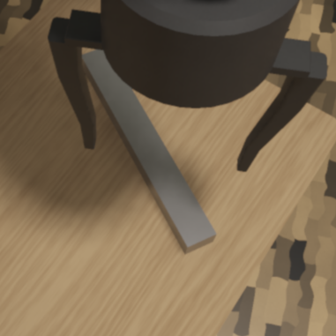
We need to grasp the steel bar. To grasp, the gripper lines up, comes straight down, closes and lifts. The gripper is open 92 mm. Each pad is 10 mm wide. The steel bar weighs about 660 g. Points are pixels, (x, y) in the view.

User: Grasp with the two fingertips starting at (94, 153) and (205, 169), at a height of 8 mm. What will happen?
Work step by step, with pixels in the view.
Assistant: Way in: clear.
The fingers overlap it by 9 mm from their tips.
Width at the pads: 34 mm
Once gripped, the pads press on it about 30° from head-on.
Weight: about 660 g
Center of mass: (143, 142), 20 mm horizontally from the middle of where it's gripped
That's more twist than the pads can resist.
Answer: It swings in the fingers, since they grip too far from its center of mass.
